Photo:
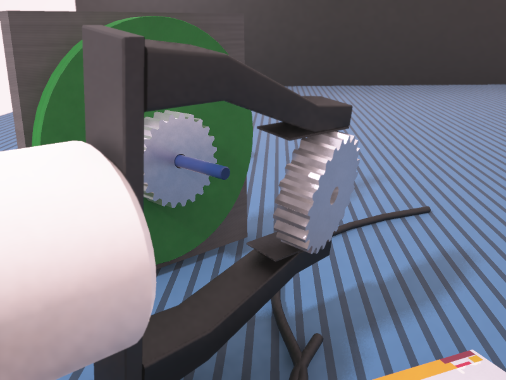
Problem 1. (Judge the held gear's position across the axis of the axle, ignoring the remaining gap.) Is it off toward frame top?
Yes
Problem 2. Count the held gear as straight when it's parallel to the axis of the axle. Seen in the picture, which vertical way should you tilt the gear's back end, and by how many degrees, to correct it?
Up, 5°
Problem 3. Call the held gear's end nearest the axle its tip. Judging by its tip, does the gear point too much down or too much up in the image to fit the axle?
up
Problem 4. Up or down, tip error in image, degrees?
Up 5°
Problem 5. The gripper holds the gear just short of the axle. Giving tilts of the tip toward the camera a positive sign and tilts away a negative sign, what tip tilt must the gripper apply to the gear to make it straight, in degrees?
-19°
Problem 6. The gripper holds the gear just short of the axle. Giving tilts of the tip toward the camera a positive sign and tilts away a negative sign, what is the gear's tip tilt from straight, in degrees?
+19°
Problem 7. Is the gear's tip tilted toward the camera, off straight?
Yes.
